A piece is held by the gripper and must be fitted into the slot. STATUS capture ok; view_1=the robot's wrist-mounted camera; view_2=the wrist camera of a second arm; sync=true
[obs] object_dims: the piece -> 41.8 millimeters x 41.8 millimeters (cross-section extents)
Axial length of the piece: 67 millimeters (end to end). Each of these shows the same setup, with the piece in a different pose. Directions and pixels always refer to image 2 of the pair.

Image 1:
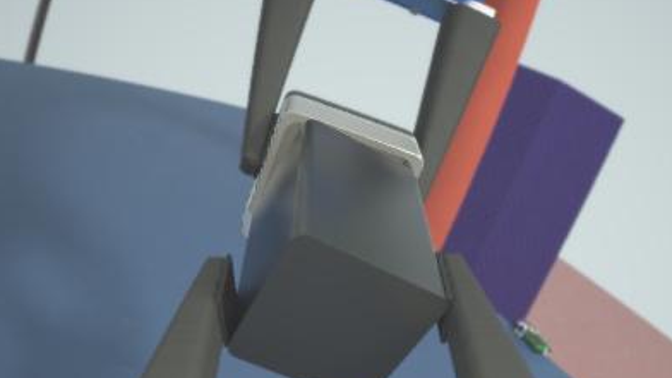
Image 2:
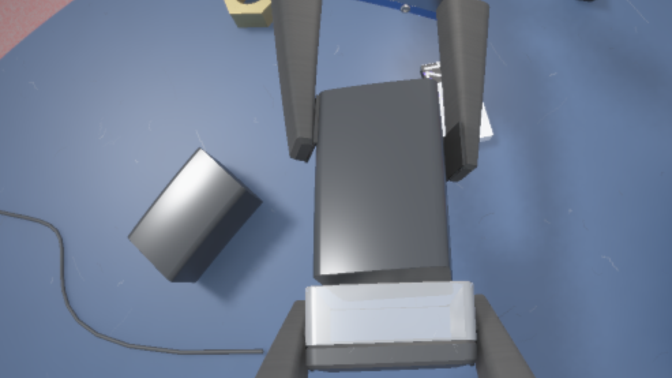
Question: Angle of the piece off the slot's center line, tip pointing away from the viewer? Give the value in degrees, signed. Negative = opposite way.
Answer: -2
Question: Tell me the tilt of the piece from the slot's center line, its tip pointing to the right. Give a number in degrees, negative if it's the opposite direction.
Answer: 0
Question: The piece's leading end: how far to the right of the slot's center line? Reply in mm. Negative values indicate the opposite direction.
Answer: 0
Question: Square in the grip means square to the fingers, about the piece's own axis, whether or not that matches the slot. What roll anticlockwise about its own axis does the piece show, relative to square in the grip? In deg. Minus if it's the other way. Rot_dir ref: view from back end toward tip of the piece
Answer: -30
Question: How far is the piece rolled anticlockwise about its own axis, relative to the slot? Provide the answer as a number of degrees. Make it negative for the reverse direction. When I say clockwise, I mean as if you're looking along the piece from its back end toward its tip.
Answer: -9
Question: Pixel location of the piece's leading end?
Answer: [389, 286]
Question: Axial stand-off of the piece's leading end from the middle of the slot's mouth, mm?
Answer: 3 mm

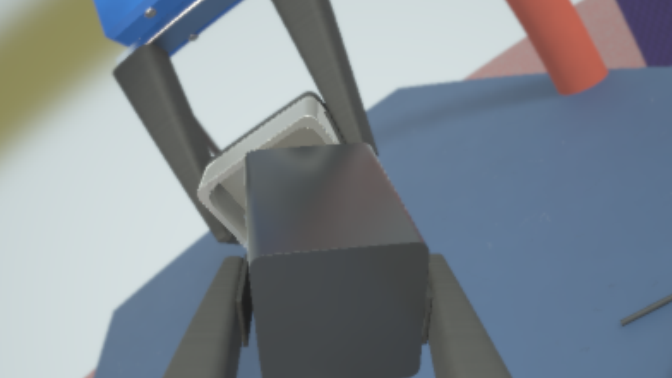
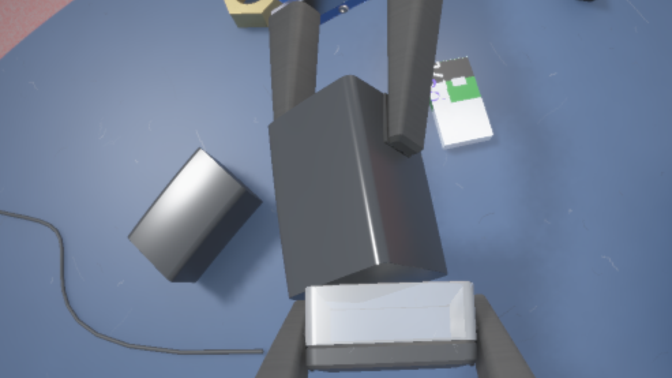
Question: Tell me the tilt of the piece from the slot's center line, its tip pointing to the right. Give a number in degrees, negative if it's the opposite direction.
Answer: 9
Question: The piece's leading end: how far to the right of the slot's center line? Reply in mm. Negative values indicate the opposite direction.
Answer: -6
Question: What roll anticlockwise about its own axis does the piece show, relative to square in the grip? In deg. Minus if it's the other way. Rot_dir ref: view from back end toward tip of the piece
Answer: 0
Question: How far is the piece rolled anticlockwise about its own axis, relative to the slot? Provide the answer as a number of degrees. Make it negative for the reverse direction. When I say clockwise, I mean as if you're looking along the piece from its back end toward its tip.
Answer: -35
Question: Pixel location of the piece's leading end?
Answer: [370, 286]
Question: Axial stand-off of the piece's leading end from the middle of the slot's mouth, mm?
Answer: 4 mm

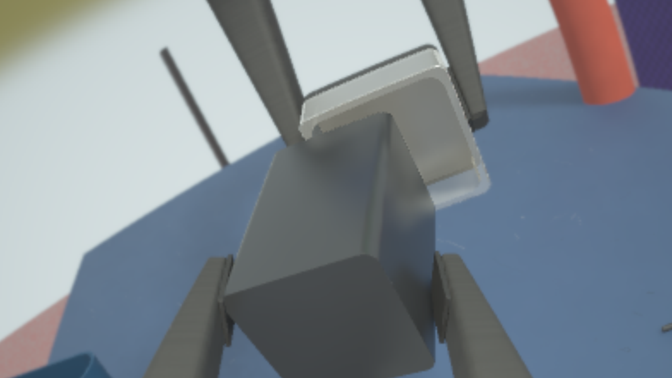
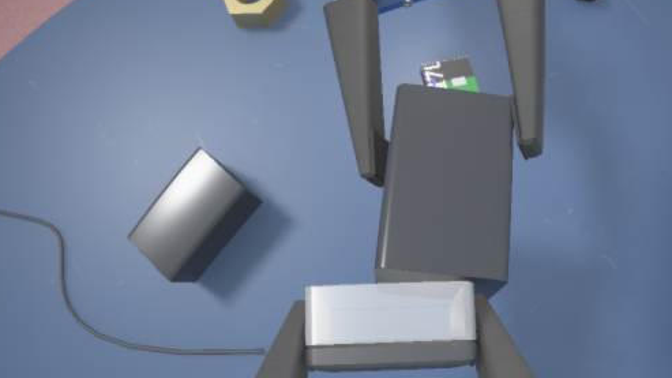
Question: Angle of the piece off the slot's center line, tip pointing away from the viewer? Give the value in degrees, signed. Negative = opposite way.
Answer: -1
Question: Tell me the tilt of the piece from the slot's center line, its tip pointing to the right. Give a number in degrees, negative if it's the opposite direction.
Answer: -7
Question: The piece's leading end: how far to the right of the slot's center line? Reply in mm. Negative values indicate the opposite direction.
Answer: 16
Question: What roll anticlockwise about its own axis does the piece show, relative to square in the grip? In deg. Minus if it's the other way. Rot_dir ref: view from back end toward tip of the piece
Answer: 26
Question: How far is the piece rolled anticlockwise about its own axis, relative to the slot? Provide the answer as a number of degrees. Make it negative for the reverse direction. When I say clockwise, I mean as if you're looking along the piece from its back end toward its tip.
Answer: 0
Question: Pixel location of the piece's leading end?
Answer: [436, 287]
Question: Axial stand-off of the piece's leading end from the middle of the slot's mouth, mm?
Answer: 3 mm

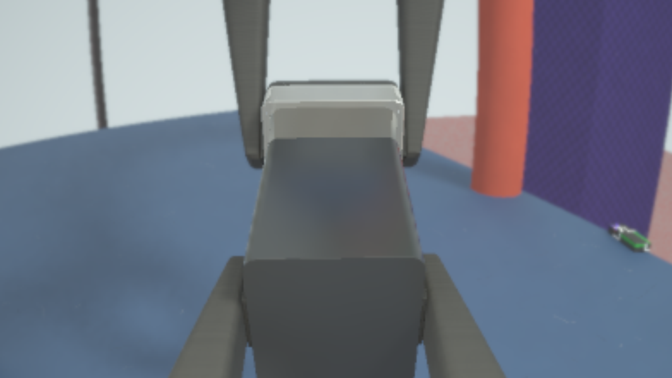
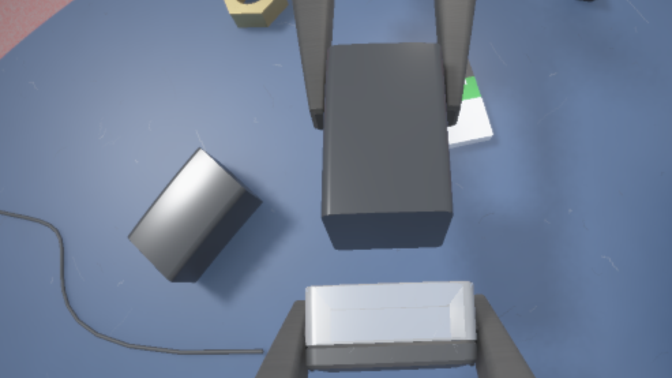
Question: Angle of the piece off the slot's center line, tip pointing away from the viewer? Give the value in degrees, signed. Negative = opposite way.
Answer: 0
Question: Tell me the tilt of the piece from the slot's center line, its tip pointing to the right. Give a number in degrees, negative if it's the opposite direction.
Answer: 0
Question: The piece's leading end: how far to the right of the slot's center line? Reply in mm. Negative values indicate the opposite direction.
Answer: 0
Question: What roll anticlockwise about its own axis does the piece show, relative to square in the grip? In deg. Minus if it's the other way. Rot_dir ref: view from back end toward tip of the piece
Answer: 0
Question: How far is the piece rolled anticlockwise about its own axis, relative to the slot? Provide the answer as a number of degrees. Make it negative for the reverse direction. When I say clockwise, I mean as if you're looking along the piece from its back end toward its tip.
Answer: 0
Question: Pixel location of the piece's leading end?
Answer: [387, 232]
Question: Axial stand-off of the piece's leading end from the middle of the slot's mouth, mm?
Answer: 23 mm
